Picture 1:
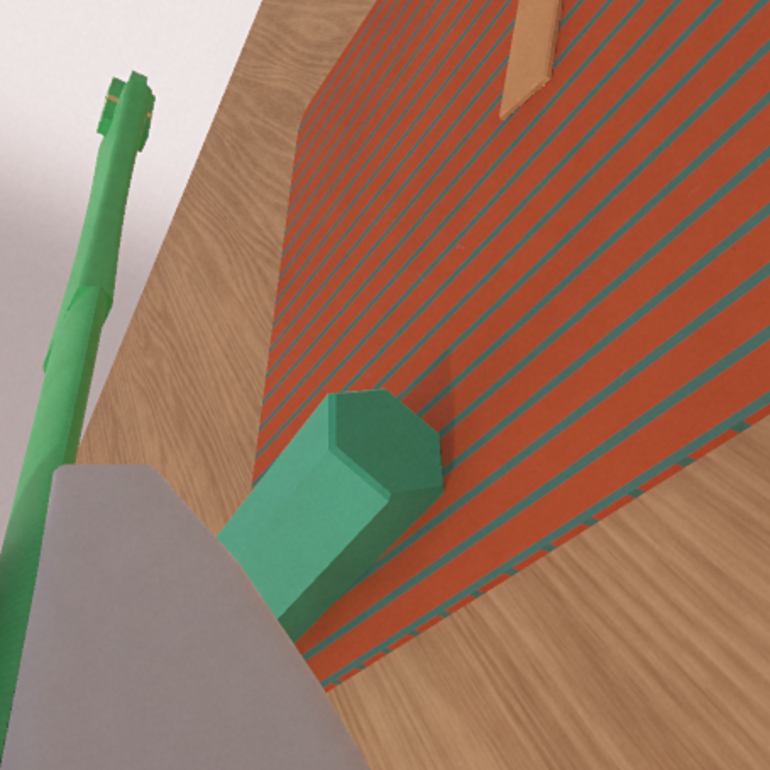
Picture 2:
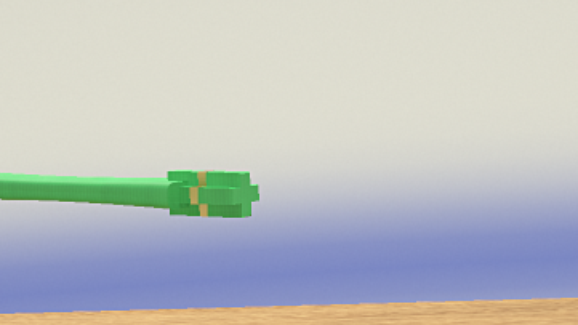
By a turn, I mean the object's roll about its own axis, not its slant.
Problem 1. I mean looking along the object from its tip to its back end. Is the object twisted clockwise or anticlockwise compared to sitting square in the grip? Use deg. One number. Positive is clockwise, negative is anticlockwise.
-25
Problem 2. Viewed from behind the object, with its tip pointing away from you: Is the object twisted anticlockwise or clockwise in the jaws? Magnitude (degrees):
25° clockwise
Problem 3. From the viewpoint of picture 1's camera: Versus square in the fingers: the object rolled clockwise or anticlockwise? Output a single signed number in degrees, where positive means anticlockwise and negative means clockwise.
-25
